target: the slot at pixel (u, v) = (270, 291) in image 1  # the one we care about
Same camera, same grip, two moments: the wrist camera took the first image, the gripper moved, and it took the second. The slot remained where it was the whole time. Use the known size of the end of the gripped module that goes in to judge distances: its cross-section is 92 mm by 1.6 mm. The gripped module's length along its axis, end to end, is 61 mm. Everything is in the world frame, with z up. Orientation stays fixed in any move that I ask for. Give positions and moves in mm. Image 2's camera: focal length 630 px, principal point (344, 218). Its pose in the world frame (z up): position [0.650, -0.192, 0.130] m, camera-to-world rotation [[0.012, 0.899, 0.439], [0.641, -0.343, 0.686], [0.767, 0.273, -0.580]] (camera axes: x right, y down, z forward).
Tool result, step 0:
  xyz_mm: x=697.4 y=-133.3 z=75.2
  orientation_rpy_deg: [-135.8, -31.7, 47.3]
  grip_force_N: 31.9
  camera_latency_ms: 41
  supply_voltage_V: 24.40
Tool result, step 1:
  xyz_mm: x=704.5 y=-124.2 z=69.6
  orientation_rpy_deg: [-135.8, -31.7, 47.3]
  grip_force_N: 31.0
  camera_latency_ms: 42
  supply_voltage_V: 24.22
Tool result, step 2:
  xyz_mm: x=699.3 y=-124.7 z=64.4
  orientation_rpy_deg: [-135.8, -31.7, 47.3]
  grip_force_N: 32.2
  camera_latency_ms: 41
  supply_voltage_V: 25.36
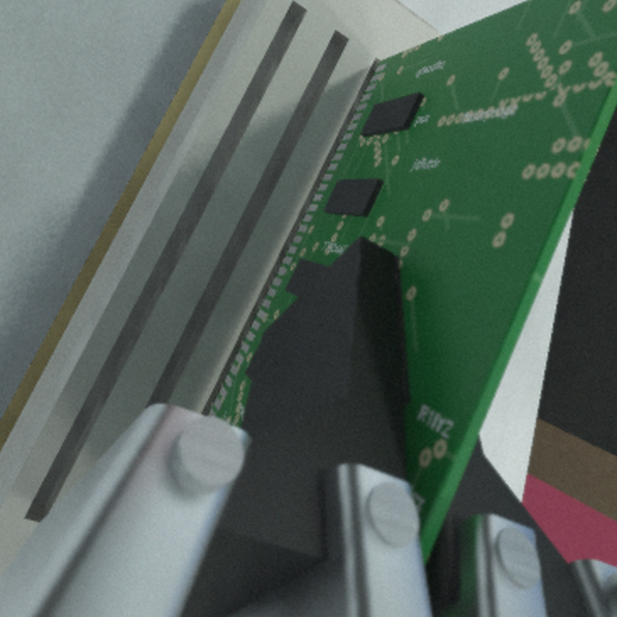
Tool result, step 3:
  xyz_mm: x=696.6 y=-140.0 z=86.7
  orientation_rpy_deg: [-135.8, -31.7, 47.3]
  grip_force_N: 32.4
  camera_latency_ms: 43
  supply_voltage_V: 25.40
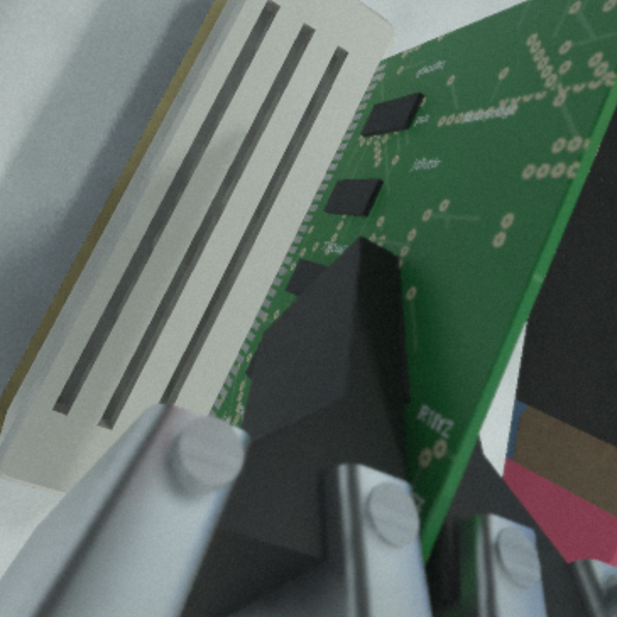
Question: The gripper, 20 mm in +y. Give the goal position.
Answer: x=696.6 y=-120.0 z=86.7

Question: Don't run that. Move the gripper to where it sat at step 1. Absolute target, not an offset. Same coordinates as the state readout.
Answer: x=704.5 y=-124.2 z=69.6
